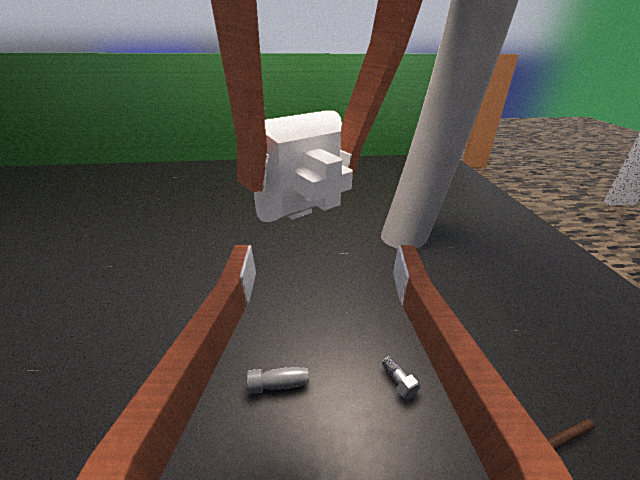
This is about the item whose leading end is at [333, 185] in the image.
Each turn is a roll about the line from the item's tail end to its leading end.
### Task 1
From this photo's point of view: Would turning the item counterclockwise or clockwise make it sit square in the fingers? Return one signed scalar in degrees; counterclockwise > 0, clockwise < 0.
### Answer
-12
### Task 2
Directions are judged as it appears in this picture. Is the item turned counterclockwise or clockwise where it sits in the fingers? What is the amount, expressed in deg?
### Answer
counterclockwise, 12°
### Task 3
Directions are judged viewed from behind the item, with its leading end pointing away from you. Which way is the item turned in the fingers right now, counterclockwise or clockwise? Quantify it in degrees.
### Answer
clockwise, 12°
